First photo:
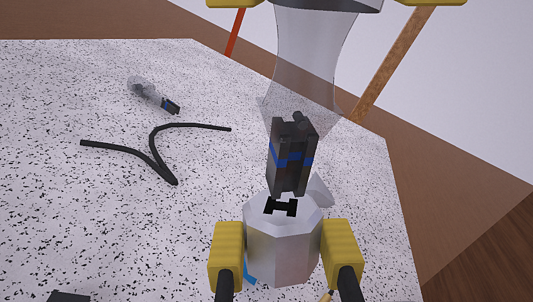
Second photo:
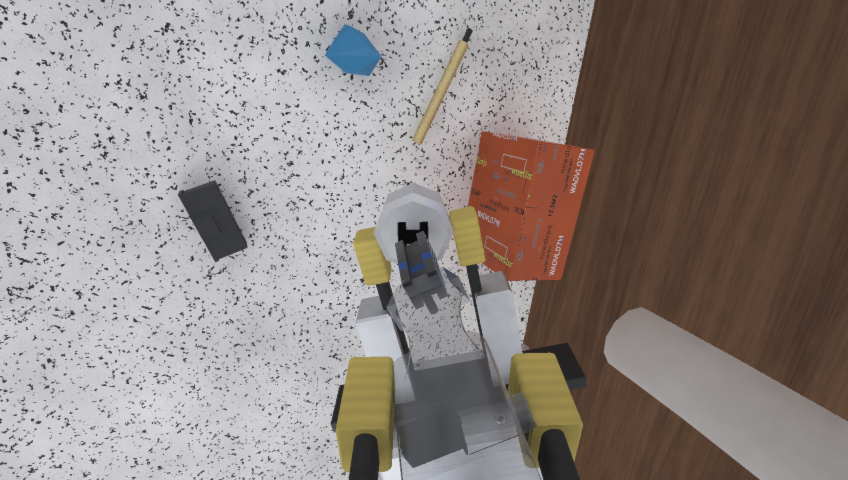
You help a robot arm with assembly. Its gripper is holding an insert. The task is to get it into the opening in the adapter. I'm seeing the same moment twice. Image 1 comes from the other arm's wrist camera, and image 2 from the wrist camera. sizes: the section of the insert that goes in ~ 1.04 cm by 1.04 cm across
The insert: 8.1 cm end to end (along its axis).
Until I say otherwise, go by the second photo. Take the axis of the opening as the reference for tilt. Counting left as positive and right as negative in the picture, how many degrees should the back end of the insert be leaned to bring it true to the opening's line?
8.2°
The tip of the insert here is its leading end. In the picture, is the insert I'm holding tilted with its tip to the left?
Yes
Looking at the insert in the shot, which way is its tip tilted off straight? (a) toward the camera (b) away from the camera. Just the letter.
a
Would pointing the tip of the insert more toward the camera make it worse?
Yes
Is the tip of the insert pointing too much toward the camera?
Yes
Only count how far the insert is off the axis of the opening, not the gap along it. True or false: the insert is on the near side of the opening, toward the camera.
False
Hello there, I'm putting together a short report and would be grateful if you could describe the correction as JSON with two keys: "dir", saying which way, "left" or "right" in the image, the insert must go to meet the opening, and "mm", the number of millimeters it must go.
{"dir": "left", "mm": 0.9}
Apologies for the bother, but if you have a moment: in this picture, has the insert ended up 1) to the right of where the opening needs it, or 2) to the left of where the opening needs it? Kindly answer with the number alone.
1
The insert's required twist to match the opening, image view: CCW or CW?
CW
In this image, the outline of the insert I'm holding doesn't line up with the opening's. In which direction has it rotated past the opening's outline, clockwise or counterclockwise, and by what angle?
Counterclockwise, 22.6°.
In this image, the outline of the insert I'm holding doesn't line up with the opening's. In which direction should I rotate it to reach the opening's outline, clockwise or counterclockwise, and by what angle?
Clockwise, 22.6°.
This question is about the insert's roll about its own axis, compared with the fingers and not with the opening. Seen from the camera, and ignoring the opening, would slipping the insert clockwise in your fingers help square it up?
Yes
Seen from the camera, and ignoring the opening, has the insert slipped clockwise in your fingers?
No
